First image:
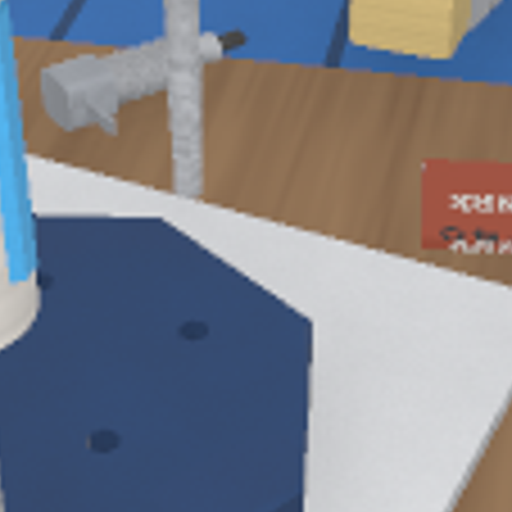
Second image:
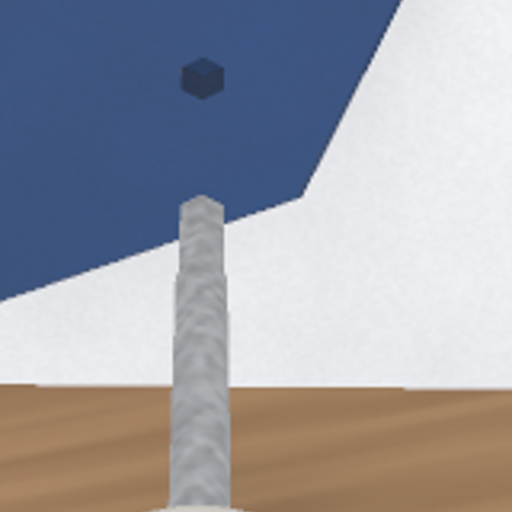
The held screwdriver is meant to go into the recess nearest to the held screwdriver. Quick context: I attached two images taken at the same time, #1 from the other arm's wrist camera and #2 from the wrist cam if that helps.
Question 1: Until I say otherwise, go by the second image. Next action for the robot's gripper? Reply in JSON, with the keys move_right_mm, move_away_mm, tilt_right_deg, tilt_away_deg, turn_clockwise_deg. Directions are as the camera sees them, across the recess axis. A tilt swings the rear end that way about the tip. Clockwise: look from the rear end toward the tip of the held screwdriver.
{"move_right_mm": 0.0, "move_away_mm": 0.0, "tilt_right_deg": 0, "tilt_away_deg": 0, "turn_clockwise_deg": 0}
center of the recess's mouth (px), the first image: [193, 330]
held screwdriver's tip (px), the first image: [188, 191]
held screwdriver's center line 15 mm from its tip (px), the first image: [184, 94]
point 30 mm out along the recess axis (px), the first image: [187, 153]
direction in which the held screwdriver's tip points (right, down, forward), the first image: [0.03, 0.79, 0.61]
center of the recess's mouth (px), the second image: [202, 78]
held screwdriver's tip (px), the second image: [201, 214]
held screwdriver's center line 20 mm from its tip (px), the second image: [200, 360]
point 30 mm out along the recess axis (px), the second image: [201, 254]
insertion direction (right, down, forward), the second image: [0.01, -0.33, 0.94]
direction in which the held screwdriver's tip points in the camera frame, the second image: [0.01, -0.33, 0.94]
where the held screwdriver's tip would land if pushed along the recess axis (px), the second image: [202, 78]
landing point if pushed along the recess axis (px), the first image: [193, 330]
